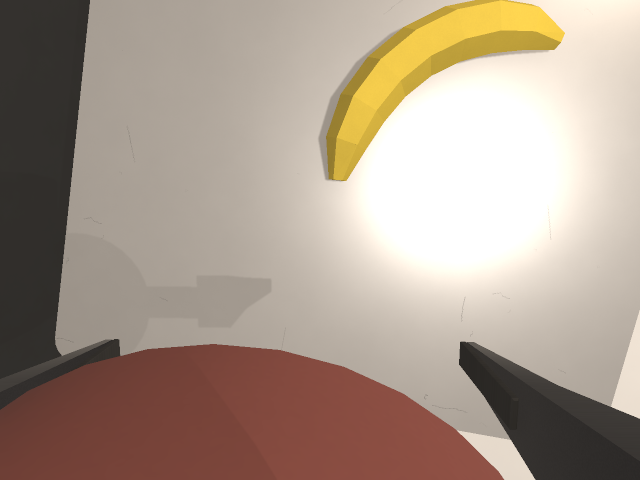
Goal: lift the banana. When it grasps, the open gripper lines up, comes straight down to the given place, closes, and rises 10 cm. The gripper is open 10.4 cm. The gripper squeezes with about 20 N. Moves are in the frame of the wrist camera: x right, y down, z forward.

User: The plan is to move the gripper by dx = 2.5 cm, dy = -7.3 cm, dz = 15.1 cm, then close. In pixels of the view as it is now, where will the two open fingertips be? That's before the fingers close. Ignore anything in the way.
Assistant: (266, 182) and (418, 183)

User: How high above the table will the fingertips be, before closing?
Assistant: 1.0 cm

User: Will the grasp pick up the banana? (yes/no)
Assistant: no

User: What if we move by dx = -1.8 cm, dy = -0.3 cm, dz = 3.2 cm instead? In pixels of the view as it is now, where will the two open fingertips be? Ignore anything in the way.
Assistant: (114, 318) and (383, 320)

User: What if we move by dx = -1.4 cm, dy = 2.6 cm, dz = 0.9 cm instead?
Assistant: (92, 420) and (406, 422)

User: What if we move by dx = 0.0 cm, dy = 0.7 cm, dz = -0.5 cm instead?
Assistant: (112, 379) and (464, 381)

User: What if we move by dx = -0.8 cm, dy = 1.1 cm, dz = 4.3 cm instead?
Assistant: (152, 348) and (402, 350)
